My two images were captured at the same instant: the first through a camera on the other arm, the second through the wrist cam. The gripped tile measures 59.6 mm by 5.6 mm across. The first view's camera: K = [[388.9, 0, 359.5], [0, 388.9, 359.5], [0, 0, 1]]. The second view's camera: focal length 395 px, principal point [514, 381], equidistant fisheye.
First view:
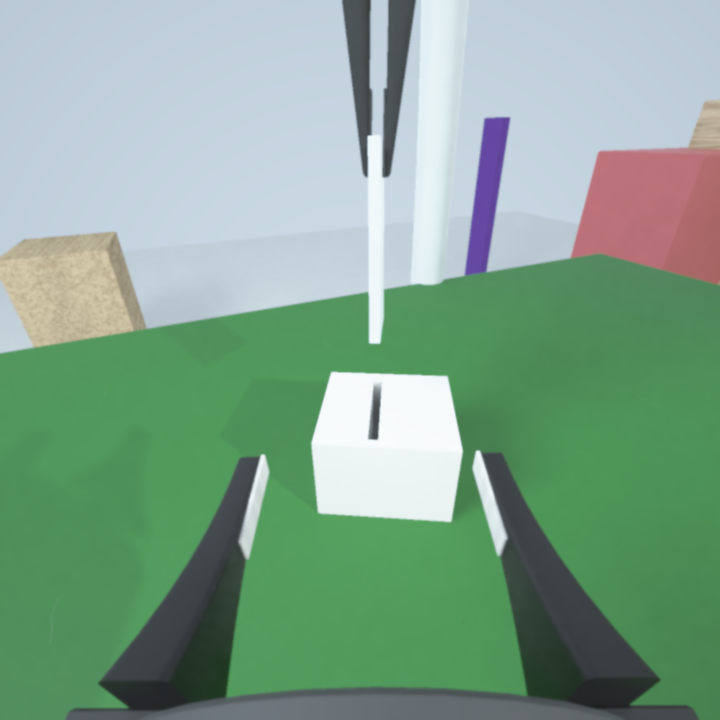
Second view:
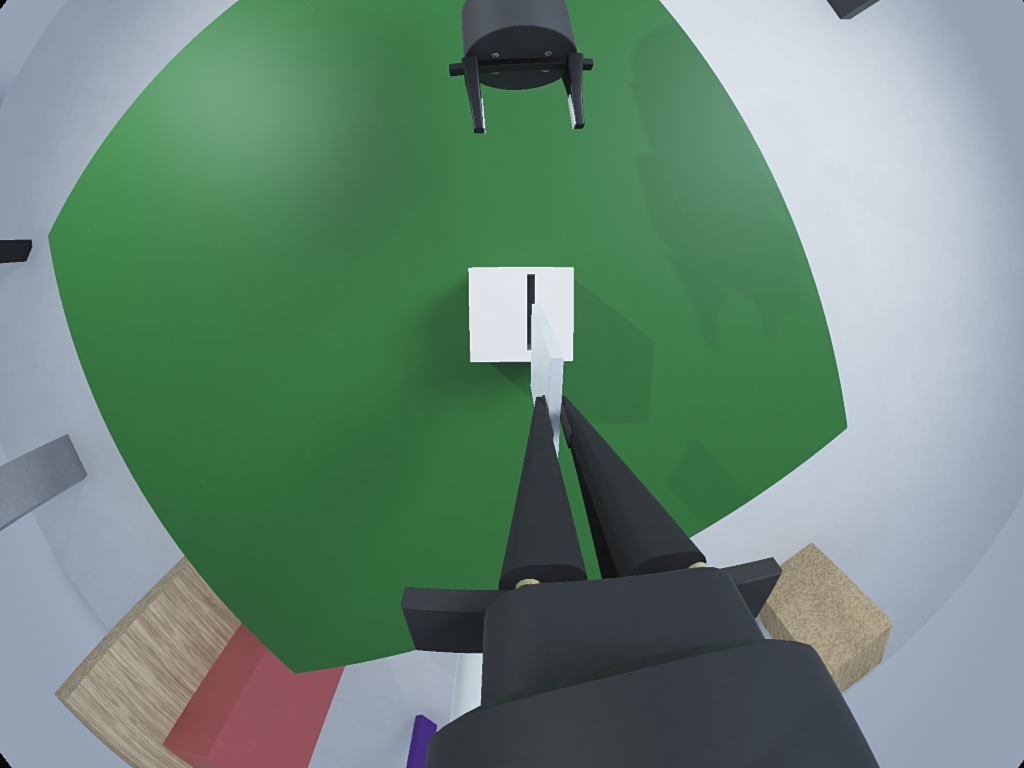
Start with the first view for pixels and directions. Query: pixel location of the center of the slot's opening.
[375, 407]
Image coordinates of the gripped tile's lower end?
[377, 329]
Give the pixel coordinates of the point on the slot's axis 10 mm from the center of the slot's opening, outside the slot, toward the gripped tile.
[375, 394]
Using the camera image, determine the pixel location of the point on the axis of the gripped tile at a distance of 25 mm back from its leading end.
[377, 289]
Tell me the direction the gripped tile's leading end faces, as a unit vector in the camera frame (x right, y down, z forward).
[0.01, 0.95, 0.32]
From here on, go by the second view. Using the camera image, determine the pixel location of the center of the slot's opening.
[531, 312]
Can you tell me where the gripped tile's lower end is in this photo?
[535, 346]
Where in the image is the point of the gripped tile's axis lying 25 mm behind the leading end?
[538, 359]
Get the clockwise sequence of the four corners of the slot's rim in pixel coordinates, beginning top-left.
[526, 274], [535, 274], [535, 350], [527, 350]
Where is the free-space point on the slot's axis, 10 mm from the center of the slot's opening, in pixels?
[531, 313]
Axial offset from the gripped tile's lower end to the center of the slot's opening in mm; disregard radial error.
44 mm
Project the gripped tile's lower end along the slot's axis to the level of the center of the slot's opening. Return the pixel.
[531, 338]
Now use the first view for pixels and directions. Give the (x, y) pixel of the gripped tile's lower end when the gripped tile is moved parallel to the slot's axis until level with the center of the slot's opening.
[376, 388]
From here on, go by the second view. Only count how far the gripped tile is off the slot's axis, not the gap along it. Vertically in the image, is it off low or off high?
Low
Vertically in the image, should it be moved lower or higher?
Higher
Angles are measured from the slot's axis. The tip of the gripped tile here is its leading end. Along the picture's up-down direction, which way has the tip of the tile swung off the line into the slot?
Upward
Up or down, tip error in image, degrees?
Up 11°
